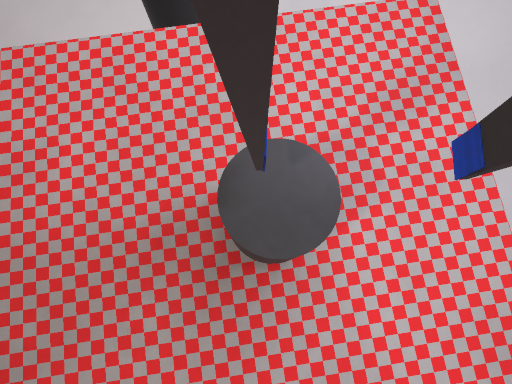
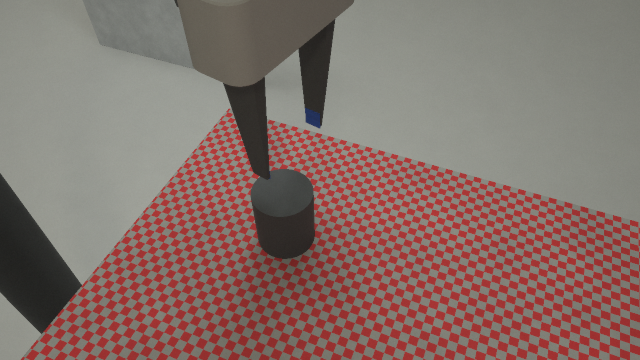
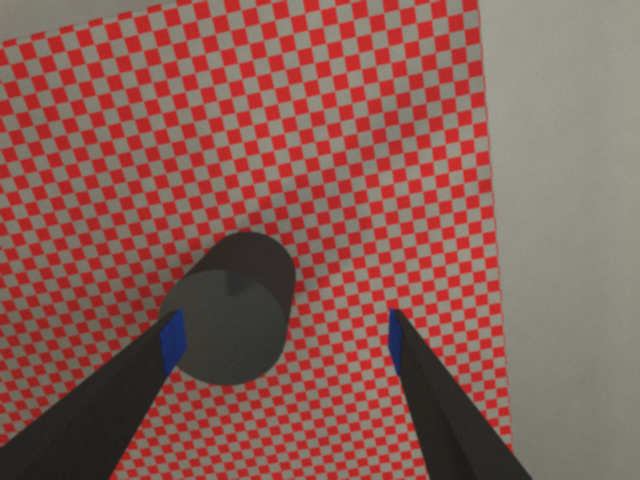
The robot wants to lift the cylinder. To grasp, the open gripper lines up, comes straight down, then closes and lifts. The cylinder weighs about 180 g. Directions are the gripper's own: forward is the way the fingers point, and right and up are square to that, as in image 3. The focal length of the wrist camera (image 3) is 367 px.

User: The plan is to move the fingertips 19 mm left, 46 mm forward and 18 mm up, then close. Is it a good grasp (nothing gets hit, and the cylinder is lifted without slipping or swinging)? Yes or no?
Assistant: No
